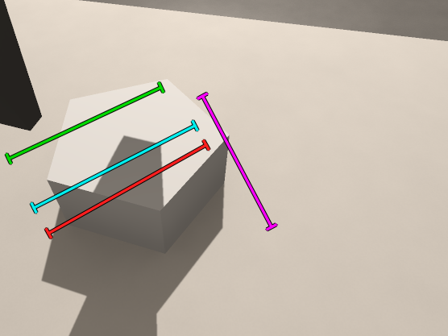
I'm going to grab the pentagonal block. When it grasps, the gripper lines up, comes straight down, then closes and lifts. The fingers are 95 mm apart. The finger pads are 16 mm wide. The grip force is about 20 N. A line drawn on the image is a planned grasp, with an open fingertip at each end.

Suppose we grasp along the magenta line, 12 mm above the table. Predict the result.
It slips out as the fingers close.
